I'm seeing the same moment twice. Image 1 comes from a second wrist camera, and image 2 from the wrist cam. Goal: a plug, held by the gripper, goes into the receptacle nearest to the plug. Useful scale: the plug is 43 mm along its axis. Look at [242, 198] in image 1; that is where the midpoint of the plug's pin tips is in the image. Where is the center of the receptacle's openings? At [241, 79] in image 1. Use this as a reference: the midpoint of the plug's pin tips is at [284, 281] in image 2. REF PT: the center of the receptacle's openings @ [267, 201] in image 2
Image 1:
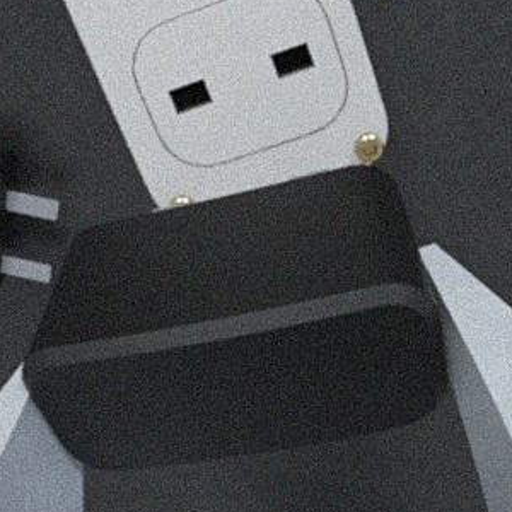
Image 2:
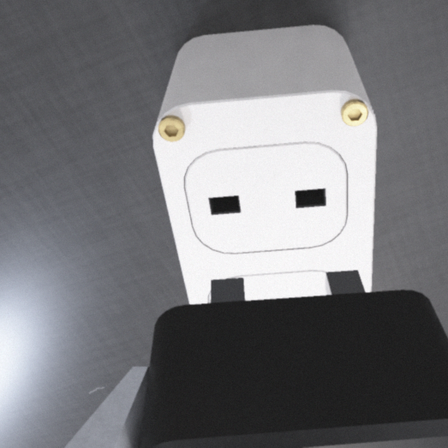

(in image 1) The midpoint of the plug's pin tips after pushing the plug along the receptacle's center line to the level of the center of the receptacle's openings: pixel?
[238, 114]
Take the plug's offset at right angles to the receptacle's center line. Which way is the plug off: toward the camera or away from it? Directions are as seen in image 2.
Toward the camera, 7.1 mm.
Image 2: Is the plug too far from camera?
No
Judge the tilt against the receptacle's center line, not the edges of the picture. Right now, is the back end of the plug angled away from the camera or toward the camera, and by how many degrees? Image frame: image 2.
Toward the camera, 3 degrees
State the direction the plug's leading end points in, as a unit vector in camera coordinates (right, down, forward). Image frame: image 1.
[0.09, -0.41, 0.91]
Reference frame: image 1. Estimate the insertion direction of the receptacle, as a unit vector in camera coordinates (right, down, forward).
[0.05, -0.35, 0.93]
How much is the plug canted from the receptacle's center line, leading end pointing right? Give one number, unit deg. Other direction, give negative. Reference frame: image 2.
-3
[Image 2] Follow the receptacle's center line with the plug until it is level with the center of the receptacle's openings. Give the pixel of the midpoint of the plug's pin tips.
[277, 177]
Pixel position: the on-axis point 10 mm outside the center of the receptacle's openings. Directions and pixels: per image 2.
[268, 225]
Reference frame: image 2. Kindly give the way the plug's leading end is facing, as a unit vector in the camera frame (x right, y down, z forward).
[-0.07, -0.54, 0.84]
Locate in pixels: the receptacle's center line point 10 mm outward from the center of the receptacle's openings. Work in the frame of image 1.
[242, 95]
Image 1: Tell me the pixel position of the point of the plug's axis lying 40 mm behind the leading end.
[233, 385]
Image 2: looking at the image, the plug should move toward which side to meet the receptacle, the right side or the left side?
the left side
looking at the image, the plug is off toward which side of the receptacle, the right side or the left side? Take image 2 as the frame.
the right side
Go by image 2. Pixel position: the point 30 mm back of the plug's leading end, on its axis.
[305, 409]
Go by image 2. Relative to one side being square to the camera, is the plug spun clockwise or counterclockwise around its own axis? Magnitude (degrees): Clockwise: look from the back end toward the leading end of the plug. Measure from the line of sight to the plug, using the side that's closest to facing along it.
clockwise, 7°
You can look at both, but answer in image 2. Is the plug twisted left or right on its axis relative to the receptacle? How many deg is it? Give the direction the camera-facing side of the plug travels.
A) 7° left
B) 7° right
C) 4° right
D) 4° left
C
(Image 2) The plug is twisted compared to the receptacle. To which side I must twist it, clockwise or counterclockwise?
Counterclockwise
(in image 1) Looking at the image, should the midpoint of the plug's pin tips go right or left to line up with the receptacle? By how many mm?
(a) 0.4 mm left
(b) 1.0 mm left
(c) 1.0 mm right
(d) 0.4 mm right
c
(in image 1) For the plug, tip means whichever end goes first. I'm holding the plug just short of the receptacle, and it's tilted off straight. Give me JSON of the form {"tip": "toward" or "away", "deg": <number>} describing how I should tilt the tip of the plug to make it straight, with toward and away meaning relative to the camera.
{"tip": "away", "deg": 4}
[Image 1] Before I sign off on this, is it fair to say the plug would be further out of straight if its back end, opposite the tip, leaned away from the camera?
Yes
